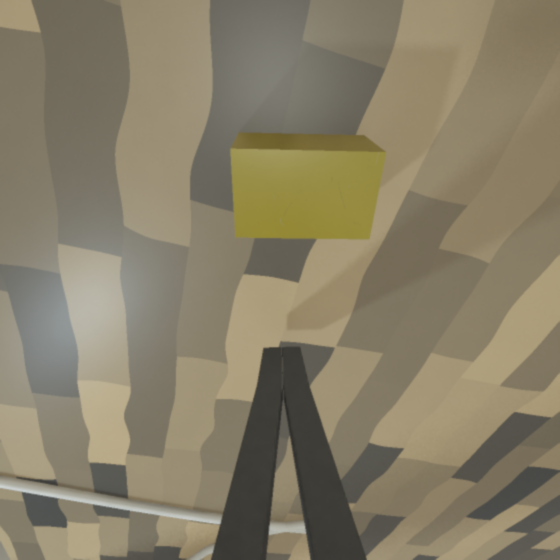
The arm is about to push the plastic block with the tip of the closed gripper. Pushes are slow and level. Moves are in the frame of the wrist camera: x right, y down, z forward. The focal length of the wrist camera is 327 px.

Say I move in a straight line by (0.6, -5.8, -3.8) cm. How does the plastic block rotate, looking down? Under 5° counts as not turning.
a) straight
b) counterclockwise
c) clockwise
a

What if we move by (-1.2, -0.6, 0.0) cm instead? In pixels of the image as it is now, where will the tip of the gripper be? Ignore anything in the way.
(255, 340)
